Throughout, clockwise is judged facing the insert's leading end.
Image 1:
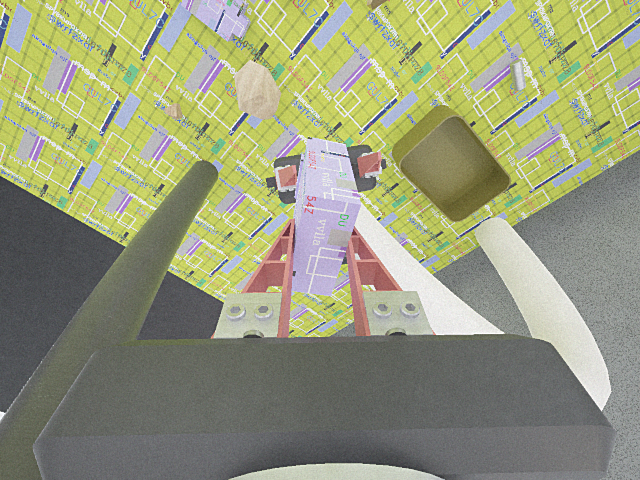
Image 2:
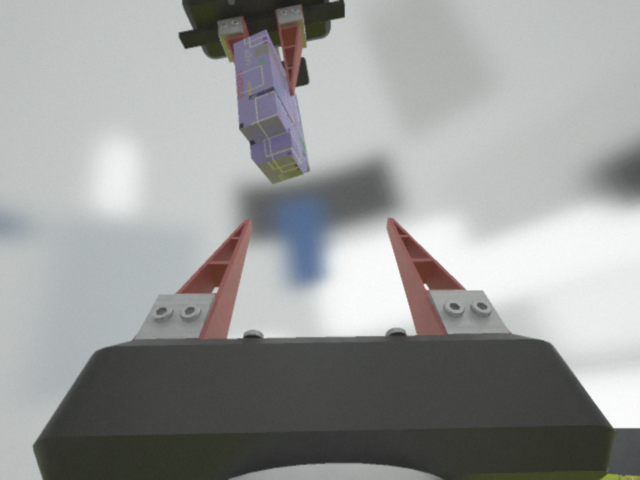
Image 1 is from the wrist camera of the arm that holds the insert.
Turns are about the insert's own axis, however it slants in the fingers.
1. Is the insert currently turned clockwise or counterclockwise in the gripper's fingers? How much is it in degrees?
12 deg counterclockwise

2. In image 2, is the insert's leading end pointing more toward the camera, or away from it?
toward

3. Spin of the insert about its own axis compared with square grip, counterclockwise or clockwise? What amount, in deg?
12 deg counterclockwise
